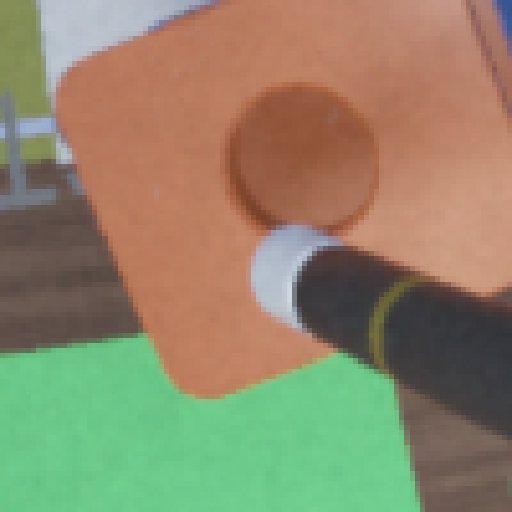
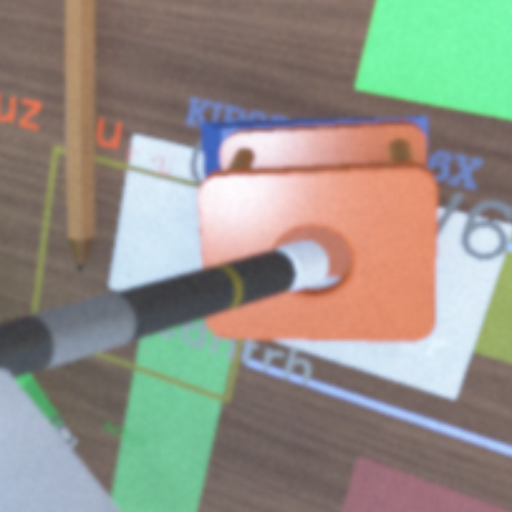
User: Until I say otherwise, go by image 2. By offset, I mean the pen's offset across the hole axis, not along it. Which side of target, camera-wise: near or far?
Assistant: Near.
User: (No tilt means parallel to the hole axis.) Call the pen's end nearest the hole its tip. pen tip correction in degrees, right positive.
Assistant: -30.4
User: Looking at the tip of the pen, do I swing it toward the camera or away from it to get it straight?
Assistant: Toward
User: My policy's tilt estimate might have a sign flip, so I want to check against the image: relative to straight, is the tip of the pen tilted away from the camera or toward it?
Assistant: The tip is tilted away from the camera.
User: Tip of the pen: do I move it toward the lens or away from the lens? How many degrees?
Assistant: Toward the lens, 3.0°
